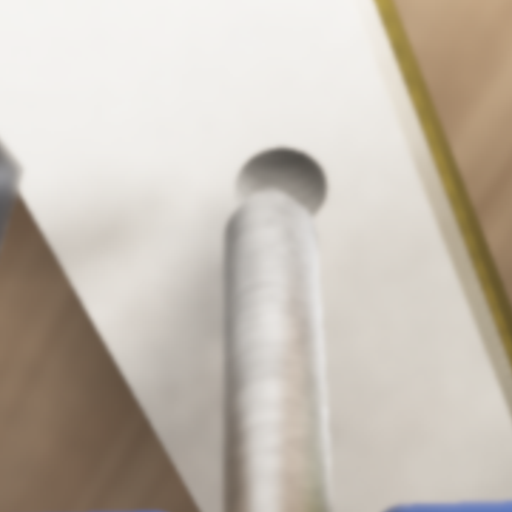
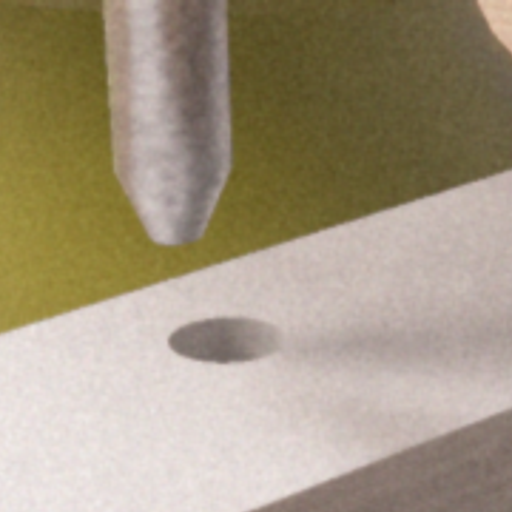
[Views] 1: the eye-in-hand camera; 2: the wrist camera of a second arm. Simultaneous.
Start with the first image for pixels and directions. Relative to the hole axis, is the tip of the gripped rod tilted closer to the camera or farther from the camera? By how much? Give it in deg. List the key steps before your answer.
If it were straight, the gripped rod would be seen about 33° from end-on
It's seen about 32° from end-on
Its tail end leans 33 - 32 = 1° closer to the camera, so its tip points farther from the camera
Answer: Farther, 1°
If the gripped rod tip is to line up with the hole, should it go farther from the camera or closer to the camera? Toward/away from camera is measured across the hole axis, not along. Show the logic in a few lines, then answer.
The first image: tip at (269, 206), hole at (281, 188)
The second image: tip at (176, 234), hole at (227, 339)
Let g be the gap along the axis, d the offset away from the first image's camera, and s the offset to the right in the first image
s ≈ -0.9 mm
In the first image it looks 1.1 mm out along the axis: 0.54 g + 0.84 d = 1.1
In the second image it looks 5.9 mm out along the axis: 0.93 g + 0.13 d + 0.36 s = 5.9
Solving: g = 7.2 mm, d = -3.3 mm
Answer: Farther
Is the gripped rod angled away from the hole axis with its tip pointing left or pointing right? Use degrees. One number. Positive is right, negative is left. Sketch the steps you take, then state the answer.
Tip at (269, 206)
30 mm back along its center line: (277, 478)
If it were straight, that would be at (283, 485)
The difference has a component of 6.4 px left
At about 16.3 px/mm, that's 6.4 / 16.3 = 0.4 mm
Its tail end leans asin(0.4 / 30) = 1° that way, so its tip points right
Answer: +1
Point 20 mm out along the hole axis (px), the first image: (291, 354)
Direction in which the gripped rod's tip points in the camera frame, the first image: [-0.01, -0.75, 0.66]
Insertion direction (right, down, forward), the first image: [-0.03, -0.76, 0.65]
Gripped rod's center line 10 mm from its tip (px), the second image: (167, 54)
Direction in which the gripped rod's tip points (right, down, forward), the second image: [0.05, 0.81, 0.59]
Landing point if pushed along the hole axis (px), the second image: (180, 354)
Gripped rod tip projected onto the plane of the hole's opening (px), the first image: (266, 150)
